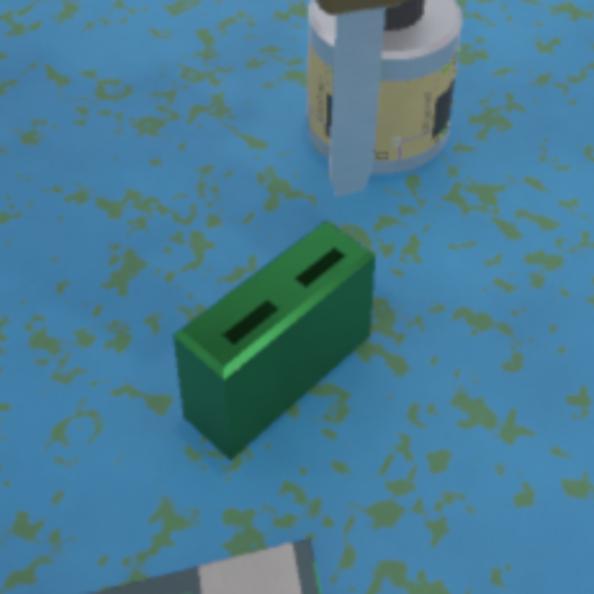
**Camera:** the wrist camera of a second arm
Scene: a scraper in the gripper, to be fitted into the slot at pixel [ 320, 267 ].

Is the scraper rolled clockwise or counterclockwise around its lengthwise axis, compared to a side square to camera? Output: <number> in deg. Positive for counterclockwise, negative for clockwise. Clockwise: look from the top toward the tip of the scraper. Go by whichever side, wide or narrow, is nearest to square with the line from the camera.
23

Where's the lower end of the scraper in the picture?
(349, 192)

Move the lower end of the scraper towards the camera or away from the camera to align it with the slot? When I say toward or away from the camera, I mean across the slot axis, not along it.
towards

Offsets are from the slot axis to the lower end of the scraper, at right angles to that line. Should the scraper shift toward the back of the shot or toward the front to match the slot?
Toward the front

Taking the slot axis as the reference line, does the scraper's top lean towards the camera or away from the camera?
away

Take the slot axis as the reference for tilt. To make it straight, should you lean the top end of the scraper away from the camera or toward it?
toward

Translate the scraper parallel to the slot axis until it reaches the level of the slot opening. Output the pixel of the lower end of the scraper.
(348, 231)

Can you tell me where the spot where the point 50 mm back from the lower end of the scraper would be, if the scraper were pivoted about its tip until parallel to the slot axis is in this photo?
(355, 56)

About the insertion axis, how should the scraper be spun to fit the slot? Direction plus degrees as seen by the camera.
CCW 26°

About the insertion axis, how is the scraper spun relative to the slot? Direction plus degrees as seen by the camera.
CW 26°

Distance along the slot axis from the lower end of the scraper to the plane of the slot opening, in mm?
16.3 mm

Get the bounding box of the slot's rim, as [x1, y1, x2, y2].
[293, 246, 346, 288]
